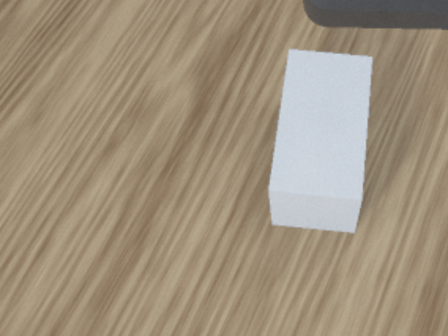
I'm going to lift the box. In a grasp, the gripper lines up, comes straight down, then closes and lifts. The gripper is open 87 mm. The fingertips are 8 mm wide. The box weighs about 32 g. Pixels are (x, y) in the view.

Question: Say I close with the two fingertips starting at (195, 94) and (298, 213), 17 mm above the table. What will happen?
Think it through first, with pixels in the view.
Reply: Way in: a finger hits the box at (309, 192).
Answer: A finger hits the box on the way in.
